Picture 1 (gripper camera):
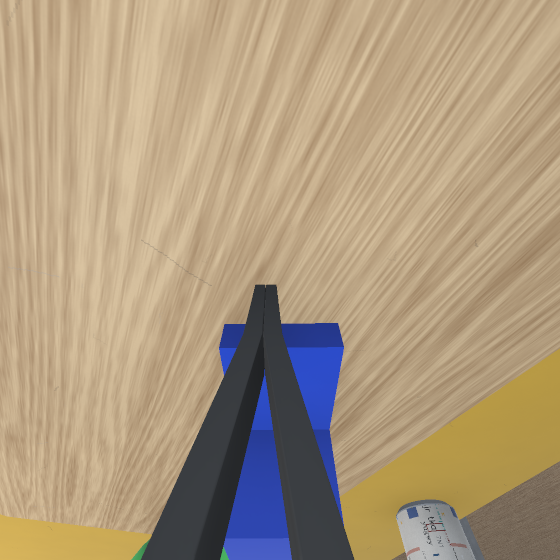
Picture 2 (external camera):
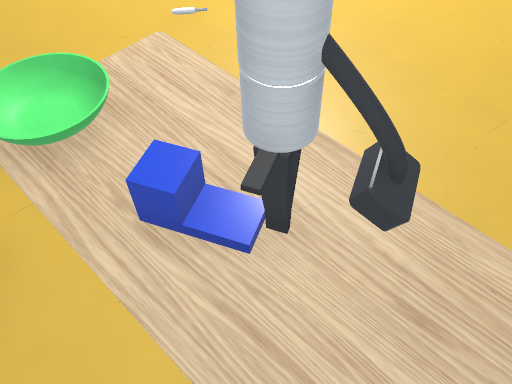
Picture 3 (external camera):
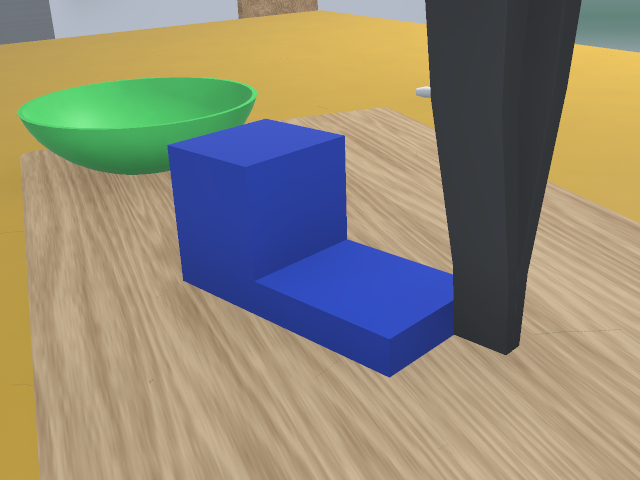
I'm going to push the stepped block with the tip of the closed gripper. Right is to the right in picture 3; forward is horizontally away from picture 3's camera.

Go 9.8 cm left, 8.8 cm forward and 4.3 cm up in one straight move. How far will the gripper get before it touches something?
About 0.6 cm
